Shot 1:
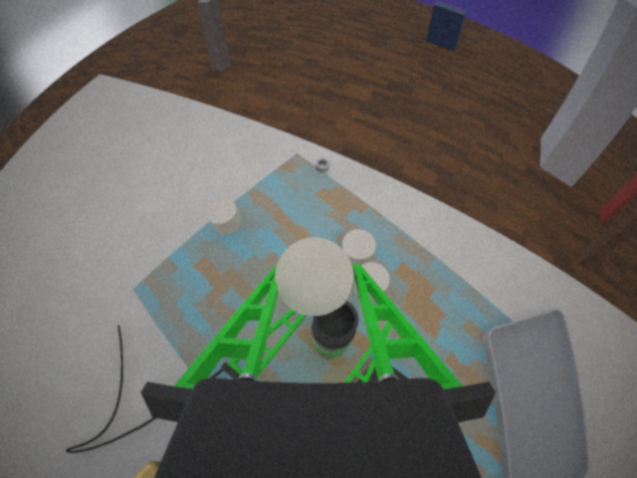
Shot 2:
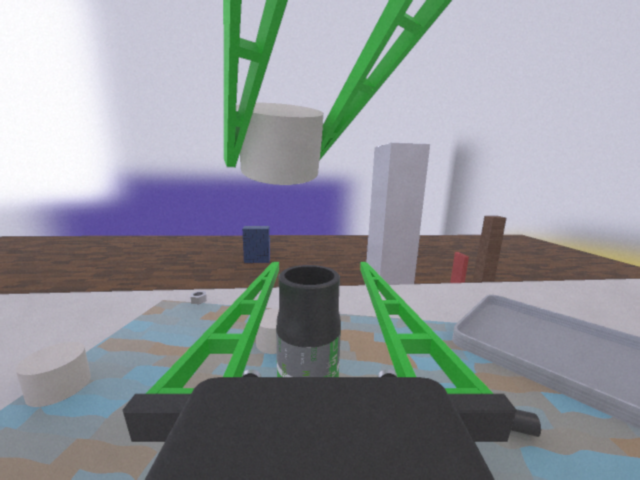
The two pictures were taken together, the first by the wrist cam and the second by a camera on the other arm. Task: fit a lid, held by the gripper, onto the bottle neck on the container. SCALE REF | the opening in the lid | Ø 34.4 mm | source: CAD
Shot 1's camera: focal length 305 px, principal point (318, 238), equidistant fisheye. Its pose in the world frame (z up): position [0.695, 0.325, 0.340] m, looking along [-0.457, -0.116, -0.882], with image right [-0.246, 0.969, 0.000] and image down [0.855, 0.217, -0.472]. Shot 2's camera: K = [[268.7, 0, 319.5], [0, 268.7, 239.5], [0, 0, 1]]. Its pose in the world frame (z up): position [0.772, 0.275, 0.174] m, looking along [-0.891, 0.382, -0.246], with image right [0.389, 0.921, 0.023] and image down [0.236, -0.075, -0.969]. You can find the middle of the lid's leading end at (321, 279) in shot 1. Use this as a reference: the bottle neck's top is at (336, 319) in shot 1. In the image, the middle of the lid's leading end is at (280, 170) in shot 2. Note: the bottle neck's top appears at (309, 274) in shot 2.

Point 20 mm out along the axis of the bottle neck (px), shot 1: (337, 312)
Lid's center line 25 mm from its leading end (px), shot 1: (314, 276)
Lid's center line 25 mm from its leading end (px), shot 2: (281, 117)
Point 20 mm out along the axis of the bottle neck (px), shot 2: (309, 239)
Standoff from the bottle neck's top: 55.5 mm
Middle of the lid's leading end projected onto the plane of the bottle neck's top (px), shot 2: (281, 273)
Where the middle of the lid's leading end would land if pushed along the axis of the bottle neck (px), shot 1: (320, 305)

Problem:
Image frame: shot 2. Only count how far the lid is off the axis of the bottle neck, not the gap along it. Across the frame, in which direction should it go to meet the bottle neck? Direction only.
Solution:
right

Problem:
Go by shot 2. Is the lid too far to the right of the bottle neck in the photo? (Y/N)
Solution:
N

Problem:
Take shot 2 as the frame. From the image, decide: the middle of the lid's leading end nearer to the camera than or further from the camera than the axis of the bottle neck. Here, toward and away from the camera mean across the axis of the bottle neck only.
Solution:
Further

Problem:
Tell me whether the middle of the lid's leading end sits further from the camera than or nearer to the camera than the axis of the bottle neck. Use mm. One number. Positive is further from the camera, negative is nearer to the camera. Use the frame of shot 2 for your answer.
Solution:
+3.0

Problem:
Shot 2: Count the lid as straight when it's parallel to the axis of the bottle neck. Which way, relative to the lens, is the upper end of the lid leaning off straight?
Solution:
Toward the lens

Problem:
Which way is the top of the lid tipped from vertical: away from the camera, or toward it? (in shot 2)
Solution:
toward

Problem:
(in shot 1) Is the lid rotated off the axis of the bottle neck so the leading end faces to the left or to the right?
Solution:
Right

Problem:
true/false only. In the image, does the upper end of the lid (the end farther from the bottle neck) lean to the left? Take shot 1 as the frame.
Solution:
true
